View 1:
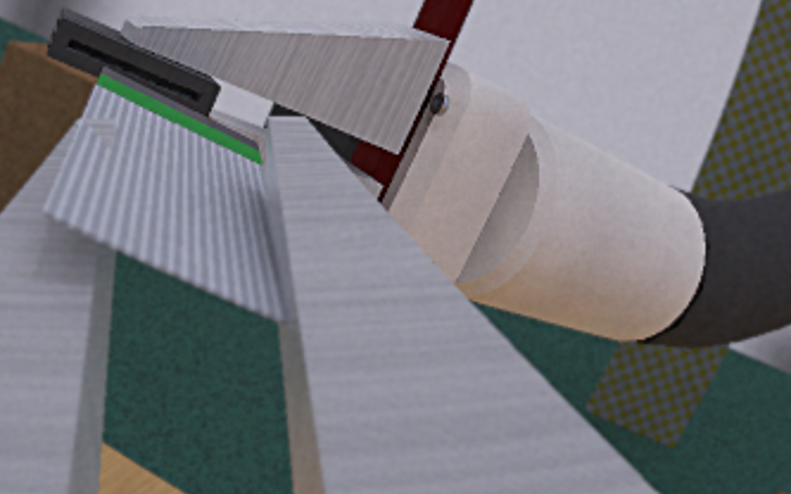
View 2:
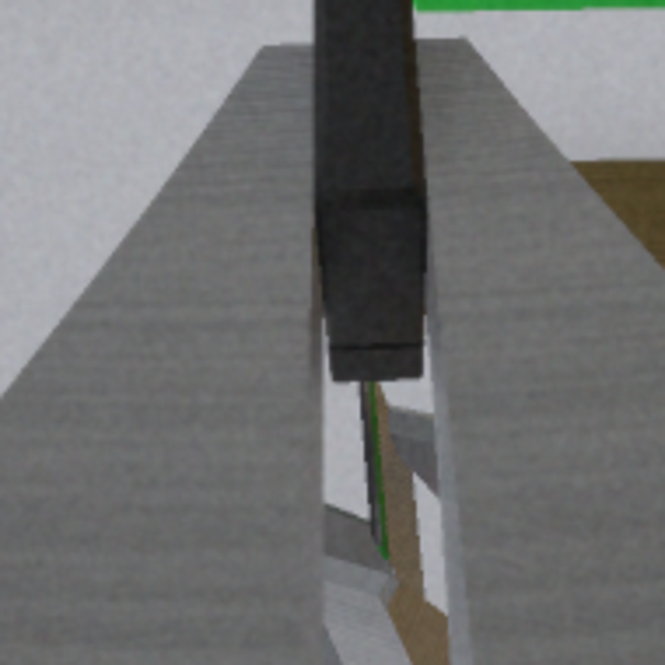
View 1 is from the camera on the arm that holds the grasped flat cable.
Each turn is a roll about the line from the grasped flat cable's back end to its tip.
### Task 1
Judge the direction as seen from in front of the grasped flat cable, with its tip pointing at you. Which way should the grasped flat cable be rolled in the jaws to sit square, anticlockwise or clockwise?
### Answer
clockwise
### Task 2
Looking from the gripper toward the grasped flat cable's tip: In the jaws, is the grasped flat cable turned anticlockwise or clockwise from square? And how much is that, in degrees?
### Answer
28 degrees clockwise
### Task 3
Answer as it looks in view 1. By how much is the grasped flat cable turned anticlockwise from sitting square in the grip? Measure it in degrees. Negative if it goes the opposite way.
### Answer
-28
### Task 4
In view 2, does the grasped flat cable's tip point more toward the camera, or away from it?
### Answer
toward
